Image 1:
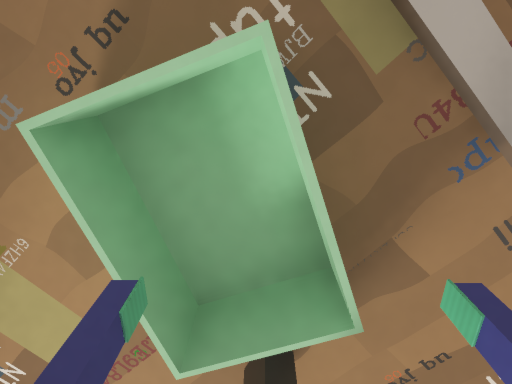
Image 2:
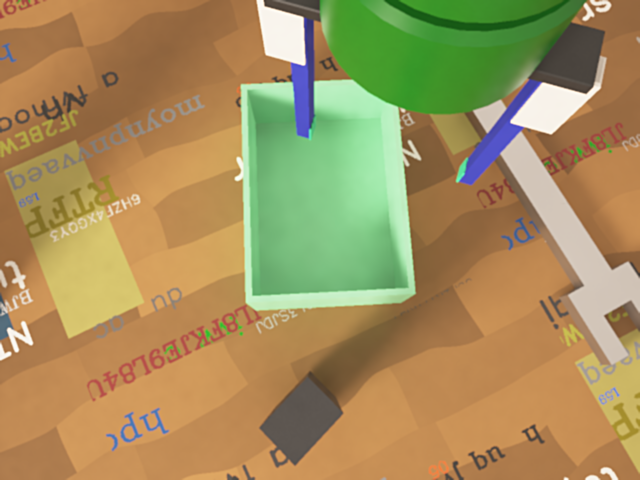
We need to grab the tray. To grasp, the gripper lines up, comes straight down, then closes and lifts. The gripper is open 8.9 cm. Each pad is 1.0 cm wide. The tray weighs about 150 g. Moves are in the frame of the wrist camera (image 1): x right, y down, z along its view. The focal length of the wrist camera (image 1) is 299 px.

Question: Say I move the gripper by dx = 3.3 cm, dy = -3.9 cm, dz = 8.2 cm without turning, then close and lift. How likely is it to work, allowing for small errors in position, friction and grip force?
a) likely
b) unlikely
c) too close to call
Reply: a

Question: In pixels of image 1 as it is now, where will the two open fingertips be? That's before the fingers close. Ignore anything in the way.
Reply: (254, 175) and (410, 176)
